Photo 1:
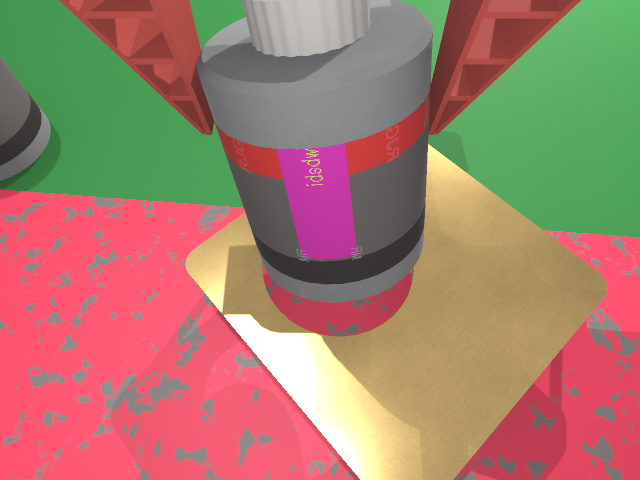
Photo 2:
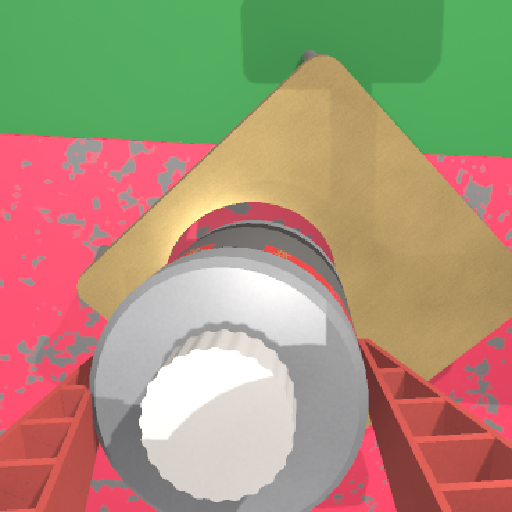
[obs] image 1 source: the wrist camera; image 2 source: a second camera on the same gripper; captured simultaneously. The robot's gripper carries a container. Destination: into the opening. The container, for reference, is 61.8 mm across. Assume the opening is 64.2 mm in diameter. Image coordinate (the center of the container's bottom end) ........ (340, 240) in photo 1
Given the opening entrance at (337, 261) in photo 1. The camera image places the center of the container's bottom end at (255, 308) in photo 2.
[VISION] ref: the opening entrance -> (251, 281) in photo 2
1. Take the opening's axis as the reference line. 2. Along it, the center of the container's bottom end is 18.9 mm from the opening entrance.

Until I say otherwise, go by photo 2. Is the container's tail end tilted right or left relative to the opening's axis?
left
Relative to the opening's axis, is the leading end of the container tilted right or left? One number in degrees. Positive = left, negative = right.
-7
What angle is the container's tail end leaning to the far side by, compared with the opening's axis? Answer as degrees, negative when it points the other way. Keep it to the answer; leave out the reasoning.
-18
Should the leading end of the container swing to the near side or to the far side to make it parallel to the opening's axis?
near side
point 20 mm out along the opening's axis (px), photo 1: (339, 239)
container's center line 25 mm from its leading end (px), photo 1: (333, 189)
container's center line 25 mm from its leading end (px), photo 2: (248, 329)
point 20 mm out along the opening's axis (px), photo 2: (254, 310)
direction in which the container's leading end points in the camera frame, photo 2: [0.09, -0.04, 0.99]
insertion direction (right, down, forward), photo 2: [-0.05, -0.33, 0.94]
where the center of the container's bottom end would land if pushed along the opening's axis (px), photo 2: (252, 281)
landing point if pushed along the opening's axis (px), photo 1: (339, 261)
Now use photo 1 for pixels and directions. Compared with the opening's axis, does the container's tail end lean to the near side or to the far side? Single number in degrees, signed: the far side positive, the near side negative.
16
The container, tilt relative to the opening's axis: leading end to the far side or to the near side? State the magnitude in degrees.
16 degrees to the near side
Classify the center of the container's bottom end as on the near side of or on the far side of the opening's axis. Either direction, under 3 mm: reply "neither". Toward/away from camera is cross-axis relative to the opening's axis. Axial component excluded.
neither
